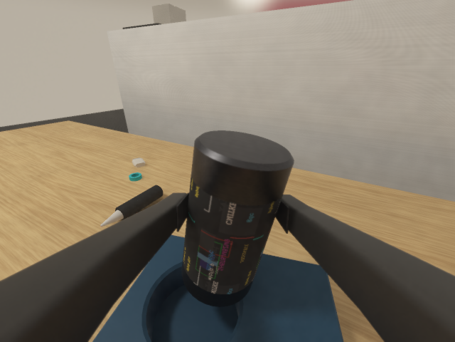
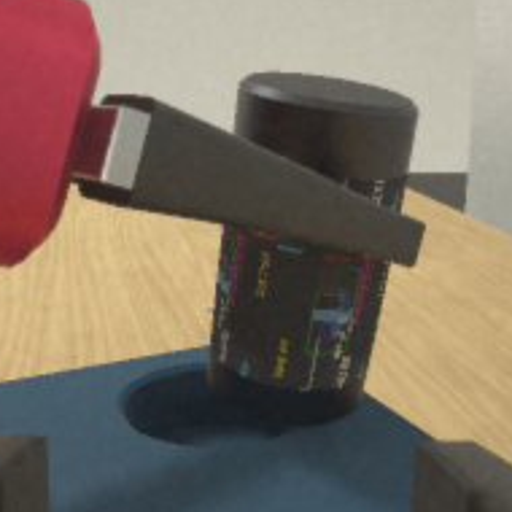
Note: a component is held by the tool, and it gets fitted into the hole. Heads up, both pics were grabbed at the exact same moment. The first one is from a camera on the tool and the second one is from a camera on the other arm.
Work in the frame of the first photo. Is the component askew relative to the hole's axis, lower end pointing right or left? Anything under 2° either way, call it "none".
Left

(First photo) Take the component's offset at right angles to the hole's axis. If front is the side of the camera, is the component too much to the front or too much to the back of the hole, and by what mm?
Too much to the back, 14.3 mm.

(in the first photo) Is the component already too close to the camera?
No
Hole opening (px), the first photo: (194, 299)
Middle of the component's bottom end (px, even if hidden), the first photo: (217, 271)
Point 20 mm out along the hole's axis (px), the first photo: (192, 278)
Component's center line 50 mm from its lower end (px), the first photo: (230, 212)
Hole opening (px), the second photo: (214, 399)
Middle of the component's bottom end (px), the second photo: (283, 386)
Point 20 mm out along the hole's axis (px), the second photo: (213, 339)
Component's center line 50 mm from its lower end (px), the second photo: (308, 232)
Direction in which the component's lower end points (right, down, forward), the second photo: [-0.10, 0.87, 0.48]
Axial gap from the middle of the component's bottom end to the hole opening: 4.5 mm
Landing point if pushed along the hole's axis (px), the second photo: (283, 399)
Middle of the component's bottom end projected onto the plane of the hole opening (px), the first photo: (217, 275)

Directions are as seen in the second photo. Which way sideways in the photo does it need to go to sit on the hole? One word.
left

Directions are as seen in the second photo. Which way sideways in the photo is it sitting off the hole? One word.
right
